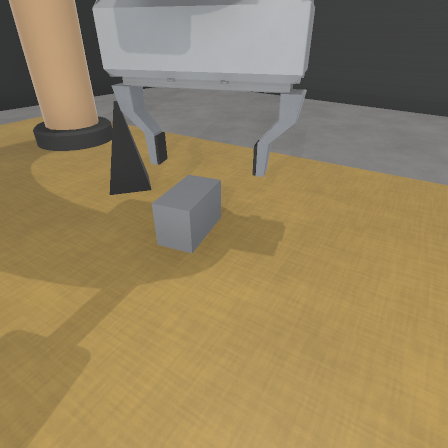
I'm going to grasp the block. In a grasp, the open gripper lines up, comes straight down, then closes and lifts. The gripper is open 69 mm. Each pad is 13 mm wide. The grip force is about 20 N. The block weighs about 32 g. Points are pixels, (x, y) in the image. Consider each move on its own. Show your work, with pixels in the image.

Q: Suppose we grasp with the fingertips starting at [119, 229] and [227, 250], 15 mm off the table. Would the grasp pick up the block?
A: Way in: clear.
Between the pads: nothing. They close 2 mm to the side of it.
Answer: No

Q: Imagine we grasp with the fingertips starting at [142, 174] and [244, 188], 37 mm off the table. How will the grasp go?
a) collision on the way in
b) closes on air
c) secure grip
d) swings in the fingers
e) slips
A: Way in: clear.
Between the pads: nothing. They close 7 mm short of it.
Answer: b

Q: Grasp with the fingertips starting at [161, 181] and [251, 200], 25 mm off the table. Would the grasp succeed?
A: Way in: clear.
The fingers overlap it by 5 mm from their tips.
Width at the pads: 24 mm
Once gripped, the pads press on it head-on.
Weight: about 32 g
Center of mass: [190, 211], 13 mm horizontally from the middle of where it's gripped
The pads can hold that.
Answer: Yes.
